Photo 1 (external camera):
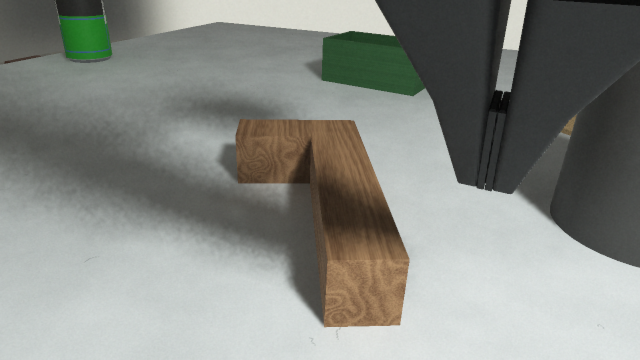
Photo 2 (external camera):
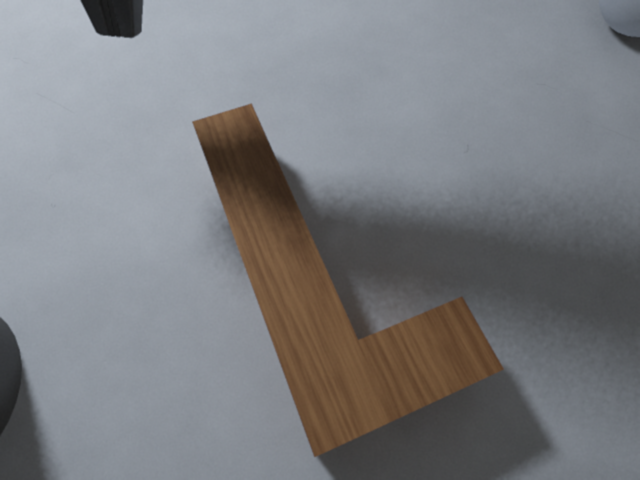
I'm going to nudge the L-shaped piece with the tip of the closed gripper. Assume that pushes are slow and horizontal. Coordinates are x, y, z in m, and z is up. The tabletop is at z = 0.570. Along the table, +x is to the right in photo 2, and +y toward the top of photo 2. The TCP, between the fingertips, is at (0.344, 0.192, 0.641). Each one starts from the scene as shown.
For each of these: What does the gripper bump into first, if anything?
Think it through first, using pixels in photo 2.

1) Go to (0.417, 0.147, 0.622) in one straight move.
Path of the gripper's tip: (119, 35) to (302, 158)
Height above the table: 0.071 m to 0.052 m
Nothing is in the way.
Answer: Nothing

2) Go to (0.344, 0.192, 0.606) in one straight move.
Path of the gripper's tip: (119, 35) to (150, 99)
Height above the table: 0.071 m to 0.036 m
Nothing is in the way.
Answer: Nothing
